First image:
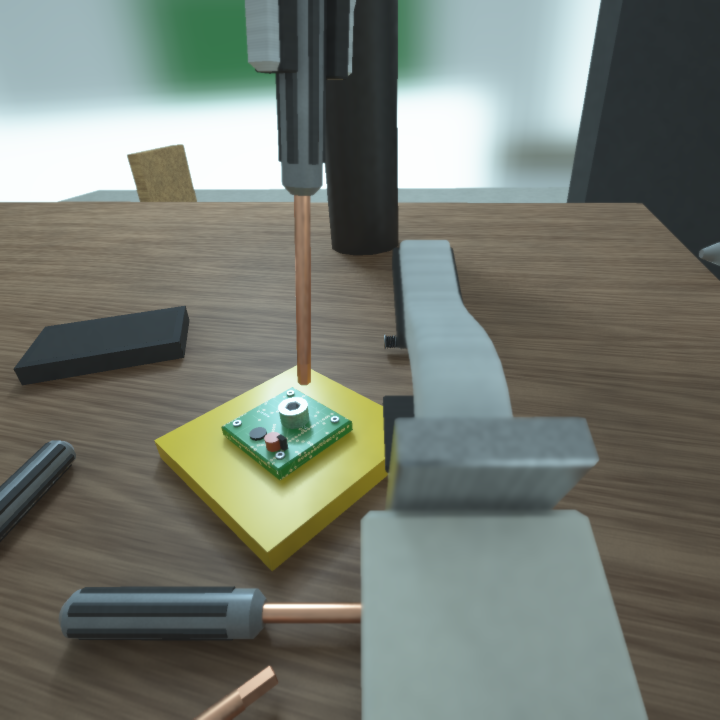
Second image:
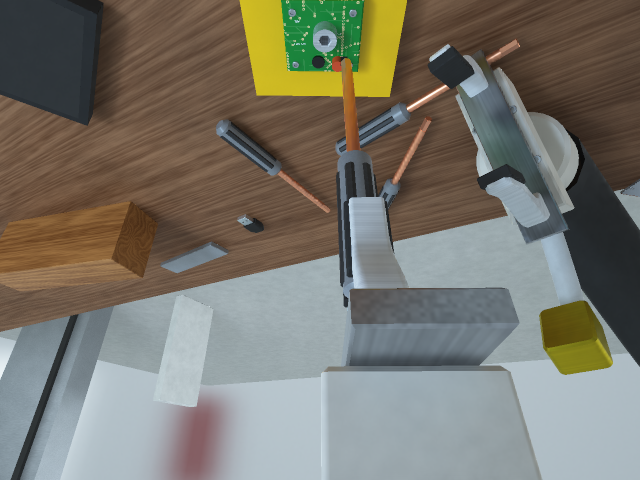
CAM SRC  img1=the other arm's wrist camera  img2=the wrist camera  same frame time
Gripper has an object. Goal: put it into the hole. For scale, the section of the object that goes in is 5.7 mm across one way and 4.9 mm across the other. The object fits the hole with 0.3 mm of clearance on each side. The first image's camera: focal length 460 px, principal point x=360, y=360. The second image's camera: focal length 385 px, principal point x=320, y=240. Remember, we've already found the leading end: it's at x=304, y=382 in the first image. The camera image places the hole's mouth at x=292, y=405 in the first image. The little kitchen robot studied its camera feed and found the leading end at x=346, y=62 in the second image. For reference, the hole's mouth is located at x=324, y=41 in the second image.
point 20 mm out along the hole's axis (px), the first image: x=286, y=368
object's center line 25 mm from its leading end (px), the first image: x=303, y=327
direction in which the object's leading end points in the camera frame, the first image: [-0.05, 0.89, 0.46]
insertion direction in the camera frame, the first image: [0.06, 0.86, 0.51]
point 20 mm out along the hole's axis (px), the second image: x=323, y=64
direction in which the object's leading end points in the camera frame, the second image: [0.00, -0.80, 0.60]
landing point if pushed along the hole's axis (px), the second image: x=346, y=42
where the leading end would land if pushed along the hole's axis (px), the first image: x=309, y=416
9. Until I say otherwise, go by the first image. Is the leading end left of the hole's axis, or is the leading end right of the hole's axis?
right
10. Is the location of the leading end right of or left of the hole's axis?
right
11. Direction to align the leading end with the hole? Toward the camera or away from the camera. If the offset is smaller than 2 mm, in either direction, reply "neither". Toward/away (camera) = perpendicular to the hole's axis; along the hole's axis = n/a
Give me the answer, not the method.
away
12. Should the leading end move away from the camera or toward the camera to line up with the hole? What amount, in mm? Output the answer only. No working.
away, 9.8 mm
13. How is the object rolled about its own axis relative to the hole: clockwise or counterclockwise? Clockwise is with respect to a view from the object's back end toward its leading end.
clockwise
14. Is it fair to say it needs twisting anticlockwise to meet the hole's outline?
Yes
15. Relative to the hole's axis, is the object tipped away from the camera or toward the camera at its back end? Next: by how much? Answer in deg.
away, 2°
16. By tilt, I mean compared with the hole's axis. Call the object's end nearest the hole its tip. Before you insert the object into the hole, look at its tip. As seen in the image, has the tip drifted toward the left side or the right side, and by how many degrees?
The left side, 6 degrees
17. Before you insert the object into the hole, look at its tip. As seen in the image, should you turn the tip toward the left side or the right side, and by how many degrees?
The right side, 6 degrees
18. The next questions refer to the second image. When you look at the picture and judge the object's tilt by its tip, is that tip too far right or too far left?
The tip is too far left.
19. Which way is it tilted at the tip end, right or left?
left
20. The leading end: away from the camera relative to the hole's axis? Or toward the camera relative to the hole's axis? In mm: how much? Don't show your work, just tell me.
away, 0.5 mm
